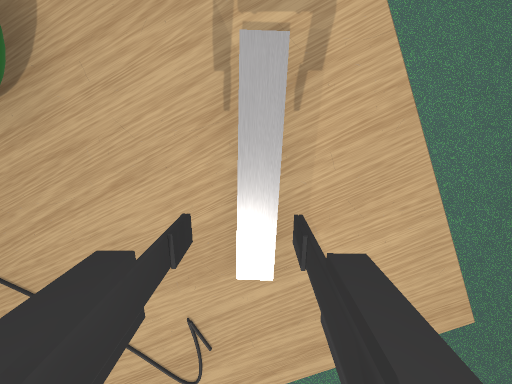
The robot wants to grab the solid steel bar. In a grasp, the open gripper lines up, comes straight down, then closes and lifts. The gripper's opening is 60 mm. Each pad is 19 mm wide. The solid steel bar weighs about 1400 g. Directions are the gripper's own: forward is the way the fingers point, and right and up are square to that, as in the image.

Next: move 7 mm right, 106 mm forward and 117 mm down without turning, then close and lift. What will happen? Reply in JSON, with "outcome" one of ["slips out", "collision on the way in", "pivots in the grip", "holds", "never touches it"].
{"outcome": "pivots in the grip"}

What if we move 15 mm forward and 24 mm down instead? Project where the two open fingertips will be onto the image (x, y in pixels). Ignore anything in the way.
(201, 250) and (288, 252)

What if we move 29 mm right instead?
(240, 228) and (342, 229)

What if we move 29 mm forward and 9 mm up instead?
(203, 198) and (287, 199)

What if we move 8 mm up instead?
(191, 215) and (293, 216)

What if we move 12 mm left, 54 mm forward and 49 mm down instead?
(201, 252) and (268, 253)

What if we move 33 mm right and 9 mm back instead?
(245, 235) and (355, 236)

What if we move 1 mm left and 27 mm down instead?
(194, 267) and (290, 268)

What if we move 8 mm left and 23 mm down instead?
(182, 261) and (279, 262)
